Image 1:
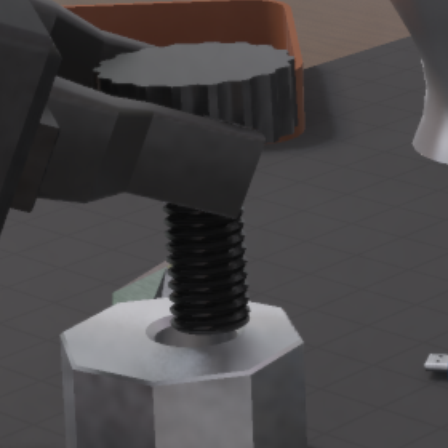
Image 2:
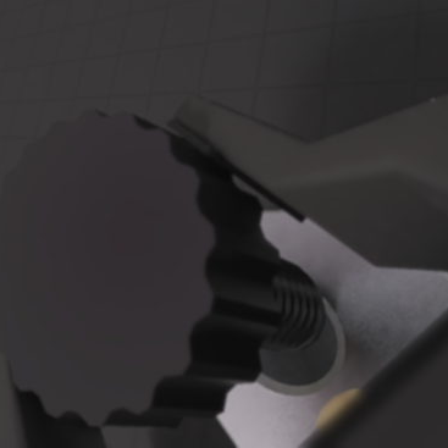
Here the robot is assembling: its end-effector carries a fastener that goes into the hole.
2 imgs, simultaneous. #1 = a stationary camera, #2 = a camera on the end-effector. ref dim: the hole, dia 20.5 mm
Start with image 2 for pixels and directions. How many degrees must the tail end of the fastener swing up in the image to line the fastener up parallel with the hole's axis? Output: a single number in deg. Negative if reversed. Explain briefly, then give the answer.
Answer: Leading end at (276, 303)
50 mm back along its center line: (132, 264)
If it were straight, that would be at (139, 250)
The difference has a component of 15.1 px down in the image
At about 5.8 px/mm, that's 15.1 / 5.8 = 2.6 mm
Its tail end leans asin(2.6 / 50) = 3° that way, so its leading end points up in the image
So: 3
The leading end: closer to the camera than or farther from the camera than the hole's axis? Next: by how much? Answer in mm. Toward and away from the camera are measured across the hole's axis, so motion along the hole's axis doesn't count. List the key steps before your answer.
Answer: Image 2: leading end at (276, 303), hole at (279, 331)
Image 1: leading end at (211, 323), hole at (195, 329)
Let g be the gap along the axis, d the offset away from image 2's camera, and s the offset downward in image 2
s ≈ -5.7 mm
In image 2 it looks 1.1 mm out along the axis: 0.41 g + 0.91 d + 0.04 s = 1.1
In image 1 it looks 1.2 mm out along the axis: 0.93 g + 0.23 d + 0.27 s = 1.2
Solving: g = 2.9 mm, d = 0.1 mm
So: farther, 0.1 mm
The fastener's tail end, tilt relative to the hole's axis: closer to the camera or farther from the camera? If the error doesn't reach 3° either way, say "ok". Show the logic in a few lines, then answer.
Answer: If it were straight, the fastener would be seen about 25° from end-on
It's seen about 26° from end-on
Its tail end leans 26 - 25 = 1° farther from the camera, so its leading end points closer to the camera
So: ok
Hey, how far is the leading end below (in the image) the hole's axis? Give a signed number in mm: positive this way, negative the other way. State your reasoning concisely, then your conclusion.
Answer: Leading end at (276, 303), hole at (279, 331)
Gap along the axis ≈ 2.9 mm
Pushed straight in, it lands at (283, 305)
Its miss has a component of 26.2 px up in the image
Scale that way ≈ 4.63 px/mm
Offset = 26.2 / 4.63 = 5.7 mm
So: -5.7
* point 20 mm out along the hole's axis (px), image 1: (192, 252)
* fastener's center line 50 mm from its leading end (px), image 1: (198, 124)
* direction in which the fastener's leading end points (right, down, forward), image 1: [0.04, 0.98, 0.21]
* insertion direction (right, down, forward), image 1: [0.01, 0.97, 0.26]
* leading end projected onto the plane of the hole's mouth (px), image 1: (211, 334)
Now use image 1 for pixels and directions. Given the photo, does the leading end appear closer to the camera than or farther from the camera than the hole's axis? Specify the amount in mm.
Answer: closer, 4.2 mm
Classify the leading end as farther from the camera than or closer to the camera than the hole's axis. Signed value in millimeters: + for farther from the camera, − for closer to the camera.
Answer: -4.2
